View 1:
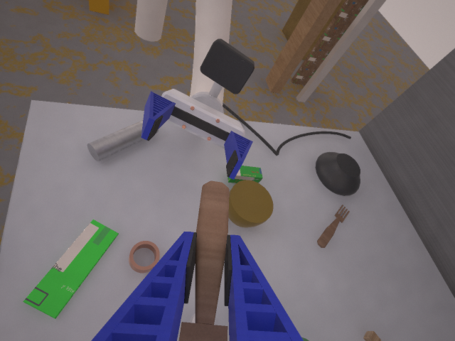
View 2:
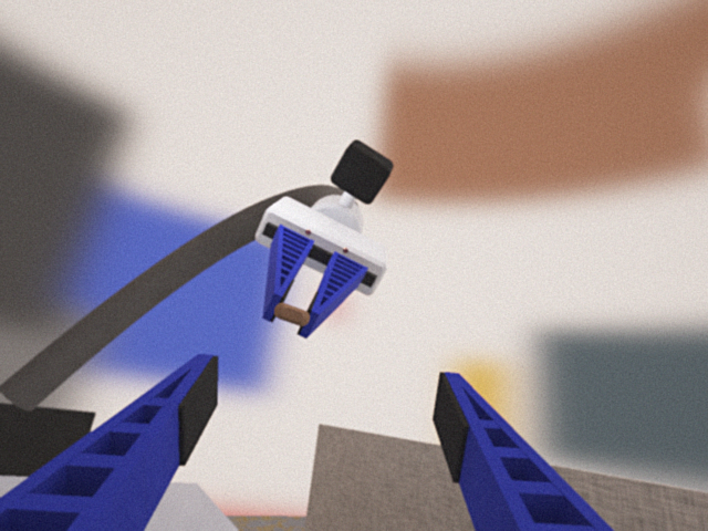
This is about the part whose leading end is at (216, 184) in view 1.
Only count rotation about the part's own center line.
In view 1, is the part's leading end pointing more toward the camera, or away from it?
Away
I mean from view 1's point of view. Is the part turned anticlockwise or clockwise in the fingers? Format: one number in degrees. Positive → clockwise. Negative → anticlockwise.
6
